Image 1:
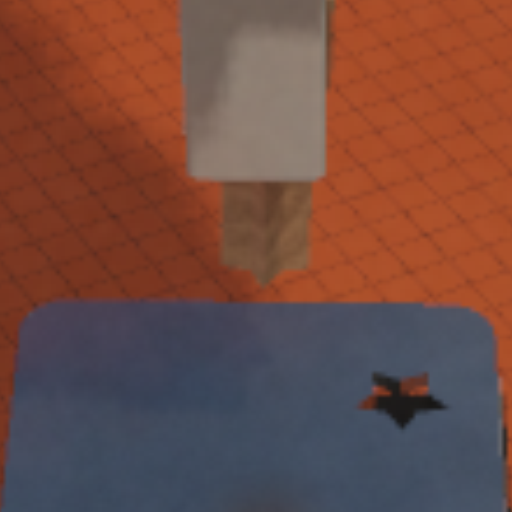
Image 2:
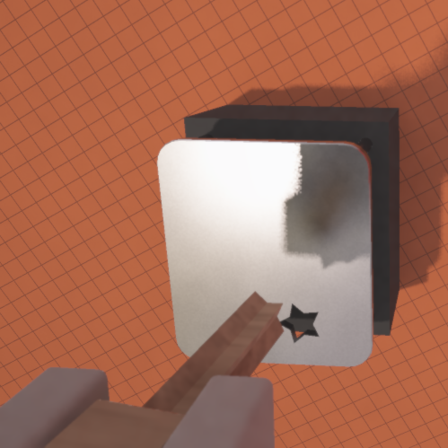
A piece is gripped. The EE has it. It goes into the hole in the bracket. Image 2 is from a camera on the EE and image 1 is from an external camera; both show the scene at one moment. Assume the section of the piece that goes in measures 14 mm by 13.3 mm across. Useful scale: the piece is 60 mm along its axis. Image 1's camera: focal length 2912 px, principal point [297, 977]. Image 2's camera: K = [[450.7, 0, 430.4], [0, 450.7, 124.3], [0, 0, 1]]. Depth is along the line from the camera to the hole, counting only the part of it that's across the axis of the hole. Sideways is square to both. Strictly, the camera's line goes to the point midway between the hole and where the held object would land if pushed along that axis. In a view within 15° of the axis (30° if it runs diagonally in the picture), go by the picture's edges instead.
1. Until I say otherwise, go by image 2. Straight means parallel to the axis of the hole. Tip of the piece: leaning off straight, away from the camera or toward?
Toward
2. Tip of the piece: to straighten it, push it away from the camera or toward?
Away
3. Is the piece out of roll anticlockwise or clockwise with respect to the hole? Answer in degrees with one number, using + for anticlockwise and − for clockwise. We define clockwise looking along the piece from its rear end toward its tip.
-1
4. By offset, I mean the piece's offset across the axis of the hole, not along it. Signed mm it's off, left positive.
11.2 mm
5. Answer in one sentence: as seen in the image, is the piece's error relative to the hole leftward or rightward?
Its error is leftward.
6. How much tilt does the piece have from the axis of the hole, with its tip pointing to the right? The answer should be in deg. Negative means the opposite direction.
6
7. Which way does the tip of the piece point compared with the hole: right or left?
Right
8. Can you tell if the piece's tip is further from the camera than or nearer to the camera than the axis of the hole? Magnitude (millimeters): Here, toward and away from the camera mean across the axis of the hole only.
nearer, 19.7 mm
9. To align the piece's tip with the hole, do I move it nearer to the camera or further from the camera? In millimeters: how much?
further, 19.7 mm
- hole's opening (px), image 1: [401, 397]
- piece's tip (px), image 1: [265, 256]
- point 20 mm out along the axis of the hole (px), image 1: [405, 301]
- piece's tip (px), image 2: [263, 314]
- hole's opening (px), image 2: [300, 323]
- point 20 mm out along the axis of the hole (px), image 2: [278, 364]
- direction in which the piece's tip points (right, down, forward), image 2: [0.17, -0.20, 0.97]
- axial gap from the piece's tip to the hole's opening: 28.4 mm
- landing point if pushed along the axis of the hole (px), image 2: [297, 264]
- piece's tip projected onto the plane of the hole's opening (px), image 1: [265, 395]
